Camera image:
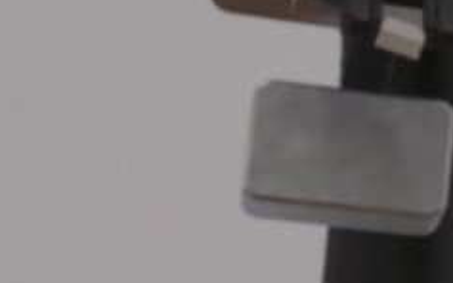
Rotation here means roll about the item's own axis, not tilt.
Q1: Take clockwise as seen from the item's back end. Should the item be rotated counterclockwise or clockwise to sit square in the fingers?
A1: clockwise
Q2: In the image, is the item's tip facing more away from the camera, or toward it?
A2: toward
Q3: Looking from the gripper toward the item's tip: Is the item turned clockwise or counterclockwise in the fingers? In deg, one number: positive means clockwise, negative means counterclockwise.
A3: -11
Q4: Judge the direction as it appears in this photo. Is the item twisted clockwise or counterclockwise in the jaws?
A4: clockwise
